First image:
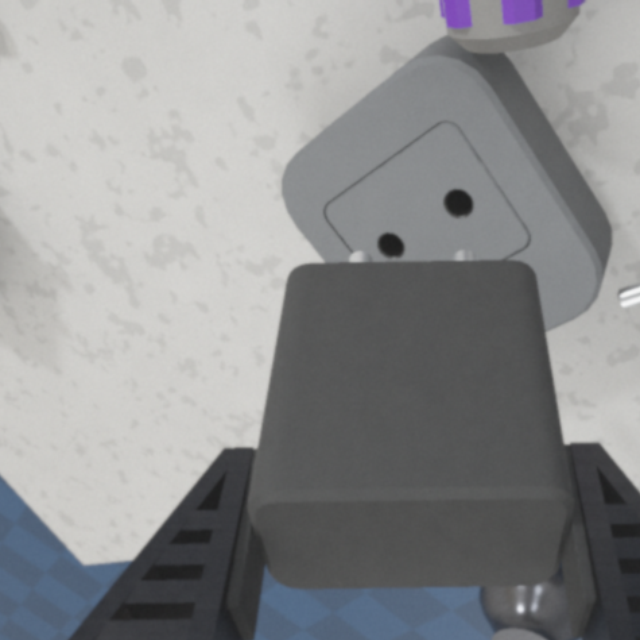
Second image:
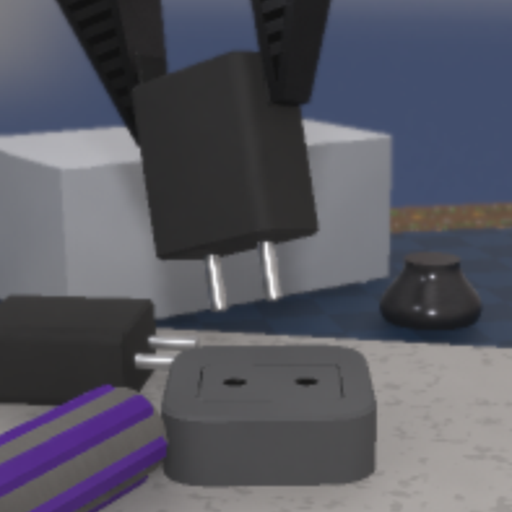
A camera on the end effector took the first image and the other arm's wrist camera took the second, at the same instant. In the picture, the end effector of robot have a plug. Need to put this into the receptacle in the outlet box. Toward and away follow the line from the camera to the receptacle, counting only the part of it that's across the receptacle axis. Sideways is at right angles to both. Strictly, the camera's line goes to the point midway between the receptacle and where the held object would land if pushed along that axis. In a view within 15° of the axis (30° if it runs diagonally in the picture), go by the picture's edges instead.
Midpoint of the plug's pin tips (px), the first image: x=412, y=258
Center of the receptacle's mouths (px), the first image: x=423, y=225
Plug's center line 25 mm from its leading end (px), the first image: x=412, y=354
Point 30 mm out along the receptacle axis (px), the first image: x=373, y=297
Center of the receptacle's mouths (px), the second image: x=270, y=381
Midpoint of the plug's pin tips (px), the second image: x=246, y=305
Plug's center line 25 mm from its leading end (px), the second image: x=231, y=210
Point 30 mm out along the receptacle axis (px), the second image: x=269, y=271
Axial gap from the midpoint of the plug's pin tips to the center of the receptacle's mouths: 21 mm
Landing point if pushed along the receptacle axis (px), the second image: x=247, y=382
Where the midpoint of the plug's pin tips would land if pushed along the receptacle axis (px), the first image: x=445, y=210

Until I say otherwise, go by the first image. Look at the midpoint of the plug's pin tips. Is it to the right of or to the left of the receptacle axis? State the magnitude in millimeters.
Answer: 2 mm right

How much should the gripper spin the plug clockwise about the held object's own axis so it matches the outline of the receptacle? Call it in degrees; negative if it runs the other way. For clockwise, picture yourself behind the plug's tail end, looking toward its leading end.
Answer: -39

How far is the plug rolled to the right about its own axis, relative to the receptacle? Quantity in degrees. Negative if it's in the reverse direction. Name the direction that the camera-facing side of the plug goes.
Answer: 39

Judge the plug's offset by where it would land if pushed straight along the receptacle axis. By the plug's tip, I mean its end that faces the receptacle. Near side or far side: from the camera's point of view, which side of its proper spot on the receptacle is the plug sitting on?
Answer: Near side

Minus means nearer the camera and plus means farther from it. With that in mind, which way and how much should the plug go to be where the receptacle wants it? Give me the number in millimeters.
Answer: +6 mm

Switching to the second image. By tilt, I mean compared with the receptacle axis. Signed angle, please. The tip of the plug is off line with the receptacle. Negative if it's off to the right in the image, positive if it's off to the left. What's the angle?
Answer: -8°

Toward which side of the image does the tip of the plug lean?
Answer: Right

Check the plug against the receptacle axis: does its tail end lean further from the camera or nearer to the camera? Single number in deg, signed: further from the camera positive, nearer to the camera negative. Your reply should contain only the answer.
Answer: 19

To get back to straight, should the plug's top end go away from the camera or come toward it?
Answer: Toward
